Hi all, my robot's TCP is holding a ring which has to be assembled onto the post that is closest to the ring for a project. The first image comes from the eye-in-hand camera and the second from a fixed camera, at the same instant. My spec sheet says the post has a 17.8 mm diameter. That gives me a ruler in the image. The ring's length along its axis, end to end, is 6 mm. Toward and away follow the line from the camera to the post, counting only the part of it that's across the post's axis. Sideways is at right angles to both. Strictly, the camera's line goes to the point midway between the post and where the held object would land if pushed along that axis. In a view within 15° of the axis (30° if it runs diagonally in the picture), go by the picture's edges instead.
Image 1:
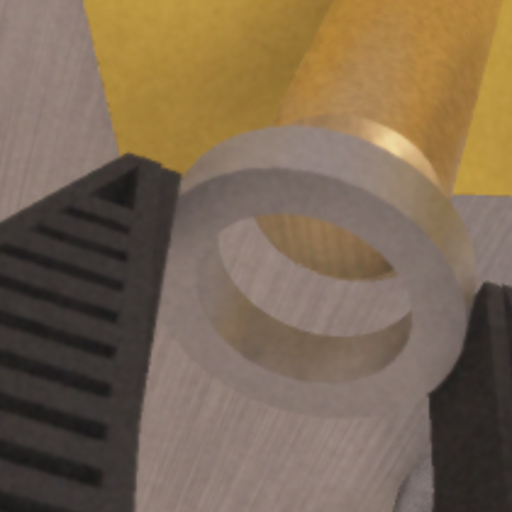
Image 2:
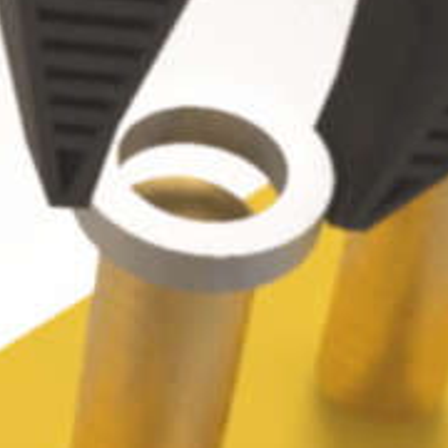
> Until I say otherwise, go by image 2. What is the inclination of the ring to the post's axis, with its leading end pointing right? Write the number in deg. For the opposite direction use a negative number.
-1
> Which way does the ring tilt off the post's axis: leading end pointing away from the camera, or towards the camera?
away
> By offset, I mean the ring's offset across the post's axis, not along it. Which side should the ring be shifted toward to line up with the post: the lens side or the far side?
the far side
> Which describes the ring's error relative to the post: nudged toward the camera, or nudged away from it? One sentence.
It's nudged toward the camera.
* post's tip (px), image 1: (341, 211)
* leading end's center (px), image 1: (320, 257)
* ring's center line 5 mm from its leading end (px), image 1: (305, 295)
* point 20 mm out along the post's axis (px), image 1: (284, 367)
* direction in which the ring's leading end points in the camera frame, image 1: [0.16, -0.68, 0.72]
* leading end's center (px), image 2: (194, 203)
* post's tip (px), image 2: (184, 218)
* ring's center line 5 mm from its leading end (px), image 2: (201, 169)
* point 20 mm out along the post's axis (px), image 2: (209, 74)
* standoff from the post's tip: 4.1 mm
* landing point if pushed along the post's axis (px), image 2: (189, 232)
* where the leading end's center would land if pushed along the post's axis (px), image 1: (330, 228)
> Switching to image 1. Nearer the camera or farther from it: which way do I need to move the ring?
Nearer the camera.
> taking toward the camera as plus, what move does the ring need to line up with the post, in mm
+2.1 mm
